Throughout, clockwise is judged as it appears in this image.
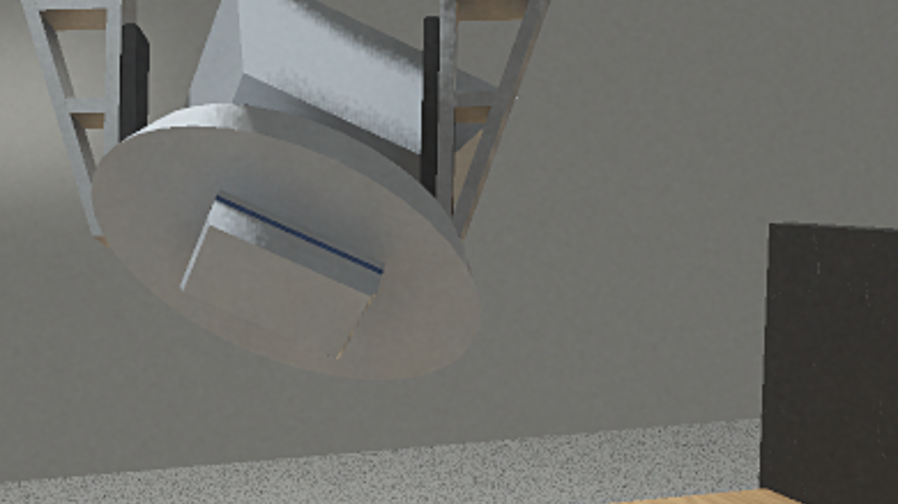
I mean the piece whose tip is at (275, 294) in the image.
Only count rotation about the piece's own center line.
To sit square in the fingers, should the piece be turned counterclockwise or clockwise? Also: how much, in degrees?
Counterclockwise, 26 deg
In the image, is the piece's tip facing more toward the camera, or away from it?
Toward
